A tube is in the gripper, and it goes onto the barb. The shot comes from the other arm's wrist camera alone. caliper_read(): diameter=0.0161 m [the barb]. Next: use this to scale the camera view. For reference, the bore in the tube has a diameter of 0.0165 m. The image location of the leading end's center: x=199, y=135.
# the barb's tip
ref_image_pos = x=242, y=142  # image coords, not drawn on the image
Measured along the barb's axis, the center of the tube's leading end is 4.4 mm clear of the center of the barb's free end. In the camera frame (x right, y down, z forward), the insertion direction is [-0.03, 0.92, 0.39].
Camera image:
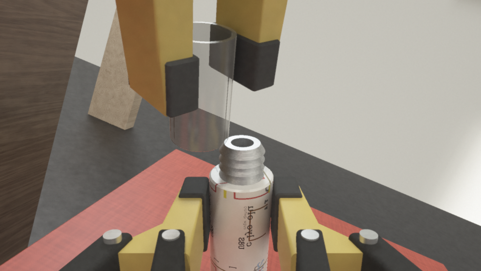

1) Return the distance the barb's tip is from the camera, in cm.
11.9 cm
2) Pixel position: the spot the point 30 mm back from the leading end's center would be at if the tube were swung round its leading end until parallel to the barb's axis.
x=197, y=40
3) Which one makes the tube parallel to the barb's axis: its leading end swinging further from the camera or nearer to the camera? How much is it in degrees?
nearer, 10°
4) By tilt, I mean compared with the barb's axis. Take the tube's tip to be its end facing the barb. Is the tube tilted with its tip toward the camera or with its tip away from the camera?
It's tilted 10° with its tip away from the camera.
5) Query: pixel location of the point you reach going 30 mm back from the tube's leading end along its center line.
x=201, y=45
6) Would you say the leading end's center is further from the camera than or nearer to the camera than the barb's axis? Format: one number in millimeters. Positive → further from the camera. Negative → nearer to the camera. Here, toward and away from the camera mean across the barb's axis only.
-4.2
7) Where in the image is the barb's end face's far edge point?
x=241, y=135
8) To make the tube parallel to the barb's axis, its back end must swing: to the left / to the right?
left
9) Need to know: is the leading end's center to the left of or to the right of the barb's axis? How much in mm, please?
left, 14.3 mm
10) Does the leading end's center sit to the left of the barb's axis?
yes
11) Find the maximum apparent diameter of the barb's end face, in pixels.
36 px
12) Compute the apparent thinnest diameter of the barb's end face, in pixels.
15 px
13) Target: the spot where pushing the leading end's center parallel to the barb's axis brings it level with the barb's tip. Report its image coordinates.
x=199, y=147
